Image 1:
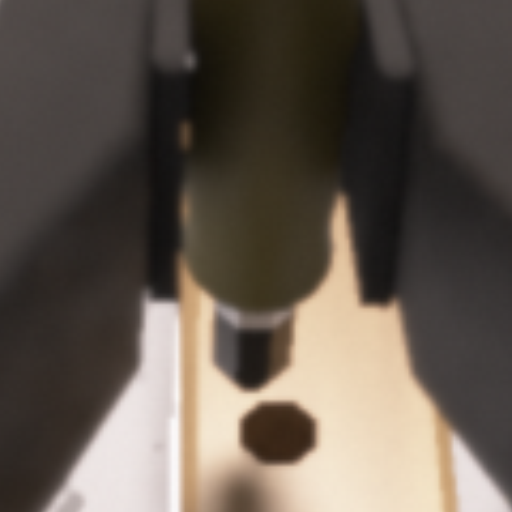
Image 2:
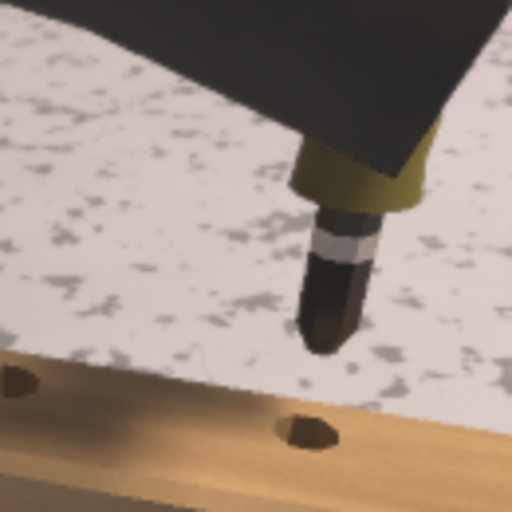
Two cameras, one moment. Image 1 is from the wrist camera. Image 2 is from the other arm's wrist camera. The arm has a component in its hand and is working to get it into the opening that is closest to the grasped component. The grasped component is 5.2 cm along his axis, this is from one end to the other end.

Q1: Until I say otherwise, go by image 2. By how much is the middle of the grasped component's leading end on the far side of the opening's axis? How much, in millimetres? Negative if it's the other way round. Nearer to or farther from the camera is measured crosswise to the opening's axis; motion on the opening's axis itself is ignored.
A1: +2.7
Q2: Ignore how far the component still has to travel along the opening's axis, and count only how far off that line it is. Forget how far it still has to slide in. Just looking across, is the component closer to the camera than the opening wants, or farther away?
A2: farther away
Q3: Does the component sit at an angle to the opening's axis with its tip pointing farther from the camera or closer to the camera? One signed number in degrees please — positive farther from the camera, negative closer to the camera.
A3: 0
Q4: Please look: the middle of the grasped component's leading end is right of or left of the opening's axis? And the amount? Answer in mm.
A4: Left, 0.6 mm
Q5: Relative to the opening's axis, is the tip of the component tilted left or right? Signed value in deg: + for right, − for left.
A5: +2
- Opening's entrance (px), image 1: (278, 432)
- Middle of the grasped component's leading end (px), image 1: (249, 376)
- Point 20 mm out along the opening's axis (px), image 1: (293, 284)
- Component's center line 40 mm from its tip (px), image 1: (272, 18)
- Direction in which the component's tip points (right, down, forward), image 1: [-0.07, 0.75, 0.66]
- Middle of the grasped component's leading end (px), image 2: (321, 348)
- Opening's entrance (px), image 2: (306, 432)
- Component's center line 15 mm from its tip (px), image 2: (350, 210)
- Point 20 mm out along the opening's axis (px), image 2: (349, 258)
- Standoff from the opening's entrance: 8.5 mm
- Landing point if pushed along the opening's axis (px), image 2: (303, 418)
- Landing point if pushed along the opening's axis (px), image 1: (245, 435)
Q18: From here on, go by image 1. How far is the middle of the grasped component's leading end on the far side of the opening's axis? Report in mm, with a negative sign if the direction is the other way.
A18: -0.6
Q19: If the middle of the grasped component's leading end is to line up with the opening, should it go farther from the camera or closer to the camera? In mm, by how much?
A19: Farther, 0.6 mm
